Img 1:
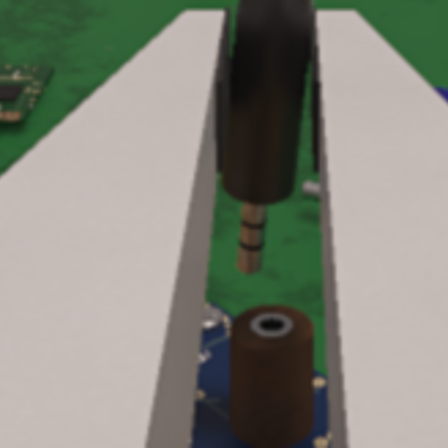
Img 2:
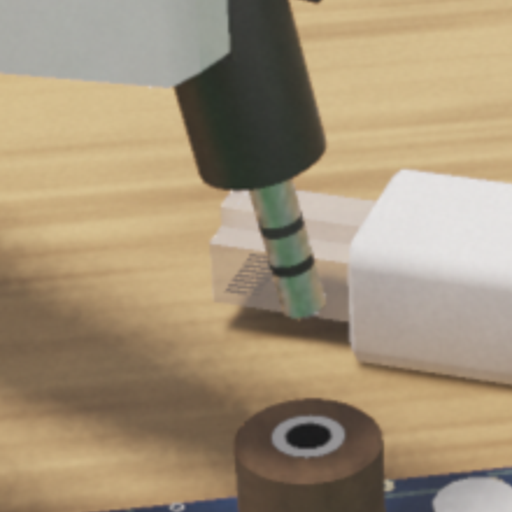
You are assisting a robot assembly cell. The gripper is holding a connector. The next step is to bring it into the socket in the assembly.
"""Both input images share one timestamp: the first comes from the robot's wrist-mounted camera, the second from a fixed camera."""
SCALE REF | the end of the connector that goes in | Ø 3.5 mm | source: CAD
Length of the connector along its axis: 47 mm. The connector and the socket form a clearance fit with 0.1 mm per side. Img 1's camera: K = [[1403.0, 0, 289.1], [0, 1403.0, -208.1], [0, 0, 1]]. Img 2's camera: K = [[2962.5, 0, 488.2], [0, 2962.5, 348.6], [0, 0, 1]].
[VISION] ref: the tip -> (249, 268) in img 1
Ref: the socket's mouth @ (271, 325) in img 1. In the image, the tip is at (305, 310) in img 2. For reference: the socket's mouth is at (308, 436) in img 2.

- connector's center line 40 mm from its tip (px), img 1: (275, 10)
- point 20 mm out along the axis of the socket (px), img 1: (271, 191)
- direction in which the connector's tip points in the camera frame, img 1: [-0.09, 0.94, 0.33]
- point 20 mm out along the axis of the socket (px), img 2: (297, 218)
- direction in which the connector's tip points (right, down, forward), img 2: [0.20, 0.83, 0.52]
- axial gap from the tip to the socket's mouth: 9.5 mm
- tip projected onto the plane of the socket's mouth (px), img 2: (310, 411)
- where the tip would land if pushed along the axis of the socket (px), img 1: (249, 332)
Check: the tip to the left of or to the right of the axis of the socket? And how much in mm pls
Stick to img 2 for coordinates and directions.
right, 0.3 mm
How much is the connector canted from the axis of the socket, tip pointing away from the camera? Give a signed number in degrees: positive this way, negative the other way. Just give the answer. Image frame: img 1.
10
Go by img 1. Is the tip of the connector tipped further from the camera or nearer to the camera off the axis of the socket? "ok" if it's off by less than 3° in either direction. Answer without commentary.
further
